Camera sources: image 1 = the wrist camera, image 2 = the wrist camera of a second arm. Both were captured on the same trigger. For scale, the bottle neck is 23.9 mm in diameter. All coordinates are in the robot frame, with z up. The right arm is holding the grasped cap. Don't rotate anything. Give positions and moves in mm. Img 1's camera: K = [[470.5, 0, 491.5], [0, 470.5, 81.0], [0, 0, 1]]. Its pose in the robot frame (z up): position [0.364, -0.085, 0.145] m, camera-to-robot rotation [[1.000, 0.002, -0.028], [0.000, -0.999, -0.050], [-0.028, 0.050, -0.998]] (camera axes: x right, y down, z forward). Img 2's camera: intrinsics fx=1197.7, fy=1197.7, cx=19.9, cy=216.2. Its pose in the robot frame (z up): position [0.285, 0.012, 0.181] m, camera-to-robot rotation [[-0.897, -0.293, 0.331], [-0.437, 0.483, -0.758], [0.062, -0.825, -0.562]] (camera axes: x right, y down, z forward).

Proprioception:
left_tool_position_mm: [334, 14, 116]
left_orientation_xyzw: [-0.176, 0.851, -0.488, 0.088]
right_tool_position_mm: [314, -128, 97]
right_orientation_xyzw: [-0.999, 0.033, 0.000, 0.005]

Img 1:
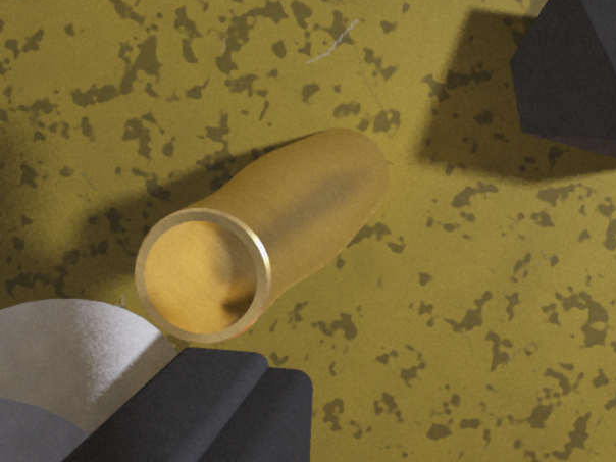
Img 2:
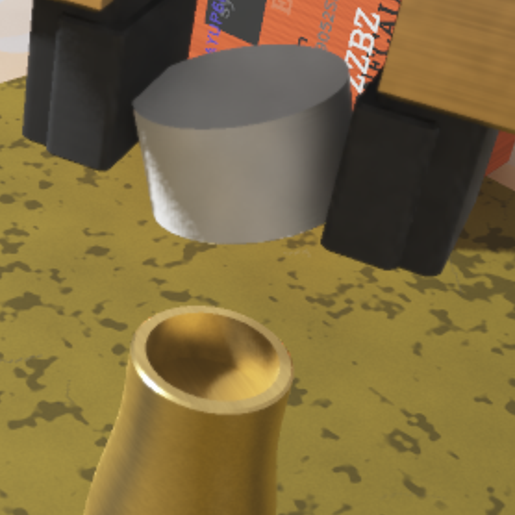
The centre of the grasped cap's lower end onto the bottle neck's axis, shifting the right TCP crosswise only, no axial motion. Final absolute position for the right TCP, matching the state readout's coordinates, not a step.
[315, -124, 97]

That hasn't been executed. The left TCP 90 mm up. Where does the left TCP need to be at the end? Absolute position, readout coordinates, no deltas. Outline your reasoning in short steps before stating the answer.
Now at [334, 14, 116]
Move by [0, 0, 90]
x: 334 + 0 = 334
y: 14 + 0 = 14
z: 116 + 90 = 206
Answer: [334, 14, 206]
